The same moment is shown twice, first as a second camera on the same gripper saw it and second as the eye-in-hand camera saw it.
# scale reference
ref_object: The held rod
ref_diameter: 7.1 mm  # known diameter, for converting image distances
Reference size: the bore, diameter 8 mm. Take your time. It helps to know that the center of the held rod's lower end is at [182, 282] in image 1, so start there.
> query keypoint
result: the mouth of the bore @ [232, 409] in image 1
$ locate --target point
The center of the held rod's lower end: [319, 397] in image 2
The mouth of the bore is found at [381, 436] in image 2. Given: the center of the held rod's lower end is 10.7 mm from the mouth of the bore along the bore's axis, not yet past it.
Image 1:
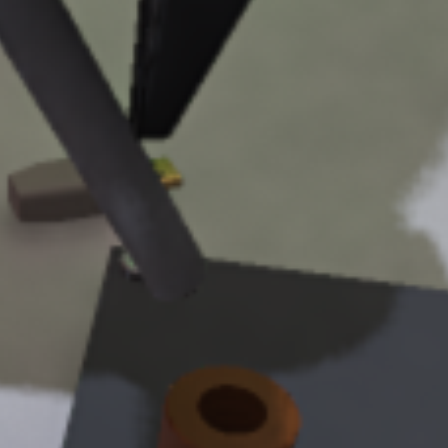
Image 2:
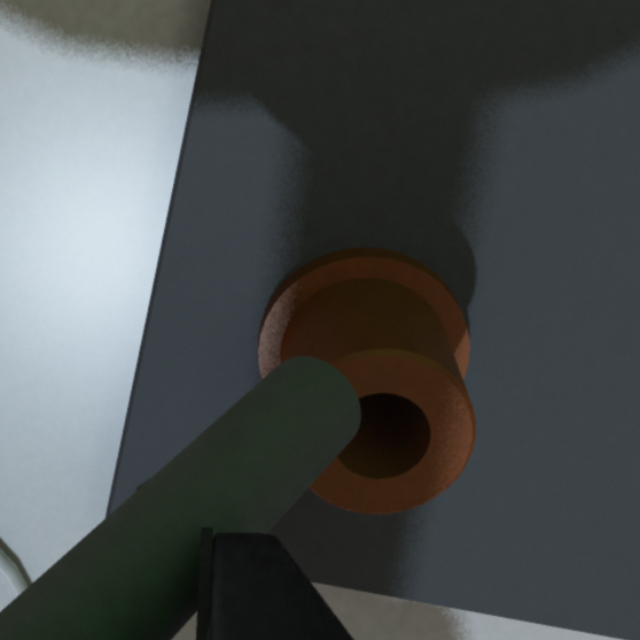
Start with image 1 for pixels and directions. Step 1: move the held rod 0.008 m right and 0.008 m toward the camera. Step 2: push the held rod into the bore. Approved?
No. Swing the held rod's rear end 29 deg right and 9 deg away from the camera, pivoting on its tip. Then make that move, and guide it straight in.
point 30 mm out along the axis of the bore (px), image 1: [278, 185]
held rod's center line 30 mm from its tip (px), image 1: [60, 72]
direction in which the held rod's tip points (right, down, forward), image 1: [0.50, 0.63, 0.60]
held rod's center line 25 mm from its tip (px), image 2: [108, 606]
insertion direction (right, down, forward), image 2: [0.02, -0.37, 0.93]
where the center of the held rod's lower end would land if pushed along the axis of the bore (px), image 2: [310, 329]
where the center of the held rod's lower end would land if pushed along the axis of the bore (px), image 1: [171, 352]
